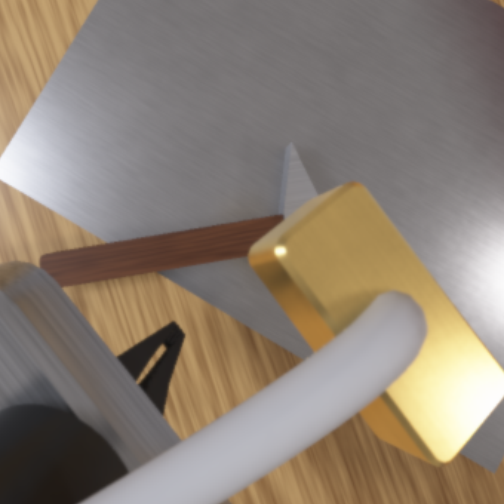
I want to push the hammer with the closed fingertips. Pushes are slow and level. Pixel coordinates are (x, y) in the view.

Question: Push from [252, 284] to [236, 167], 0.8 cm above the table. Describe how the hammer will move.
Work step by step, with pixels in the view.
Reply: In the view, it goes mostly up.
The center of mass is at [290, 235].
The push's line passes left of the center of mass.
Pushing up, left of the center of mass, turns it clockwise.
Answer: It slides, and turns clockwise by about 55° (seen from above).
